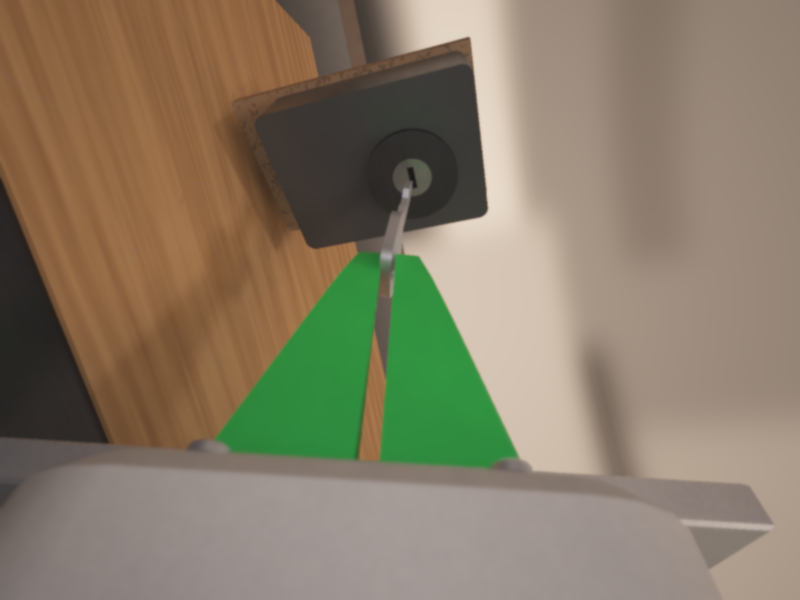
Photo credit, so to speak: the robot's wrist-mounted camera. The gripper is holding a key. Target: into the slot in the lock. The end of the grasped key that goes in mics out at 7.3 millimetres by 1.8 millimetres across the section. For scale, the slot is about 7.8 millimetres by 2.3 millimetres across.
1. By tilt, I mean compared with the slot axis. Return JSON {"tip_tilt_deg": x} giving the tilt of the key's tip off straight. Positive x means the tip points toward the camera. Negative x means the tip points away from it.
{"tip_tilt_deg": 16}
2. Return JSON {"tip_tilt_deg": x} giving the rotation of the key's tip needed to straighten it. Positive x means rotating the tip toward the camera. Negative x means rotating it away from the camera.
{"tip_tilt_deg": -16}
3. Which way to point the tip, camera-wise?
Away from the camera.
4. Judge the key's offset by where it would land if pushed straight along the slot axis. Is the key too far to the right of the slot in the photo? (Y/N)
N
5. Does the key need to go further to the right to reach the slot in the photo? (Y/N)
Y
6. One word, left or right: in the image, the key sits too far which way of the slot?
left
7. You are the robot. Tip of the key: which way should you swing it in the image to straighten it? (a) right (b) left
b
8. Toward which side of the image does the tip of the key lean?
Right
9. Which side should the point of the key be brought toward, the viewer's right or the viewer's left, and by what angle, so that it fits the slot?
The viewer's left, 8°
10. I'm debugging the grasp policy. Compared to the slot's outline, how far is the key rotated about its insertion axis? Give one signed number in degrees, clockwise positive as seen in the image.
17°
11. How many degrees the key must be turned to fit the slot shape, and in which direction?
17° counterclockwise
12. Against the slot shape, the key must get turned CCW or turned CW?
CCW
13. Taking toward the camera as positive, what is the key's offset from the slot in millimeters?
2 mm
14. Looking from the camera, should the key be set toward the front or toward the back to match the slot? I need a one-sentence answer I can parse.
It should be set toward the back.
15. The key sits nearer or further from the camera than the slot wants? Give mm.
Nearer, 2 mm.
